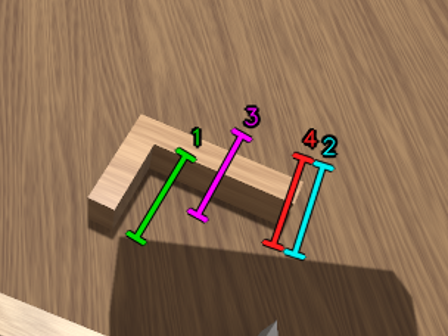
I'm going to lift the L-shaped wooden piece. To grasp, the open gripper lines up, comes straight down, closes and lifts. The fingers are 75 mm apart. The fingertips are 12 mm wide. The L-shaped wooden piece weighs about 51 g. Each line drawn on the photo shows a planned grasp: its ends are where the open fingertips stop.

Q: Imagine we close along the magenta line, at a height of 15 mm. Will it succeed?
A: Yes.
